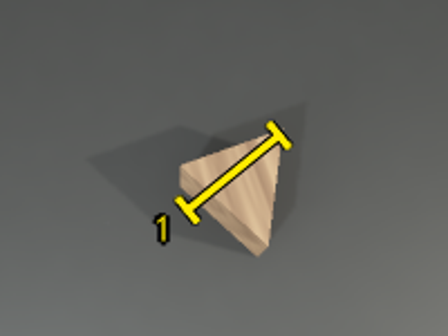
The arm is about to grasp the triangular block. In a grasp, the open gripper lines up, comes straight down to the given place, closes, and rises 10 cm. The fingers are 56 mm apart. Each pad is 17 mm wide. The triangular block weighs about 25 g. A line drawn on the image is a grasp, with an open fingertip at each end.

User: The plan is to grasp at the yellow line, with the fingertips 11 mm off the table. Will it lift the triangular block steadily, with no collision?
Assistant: Yes.
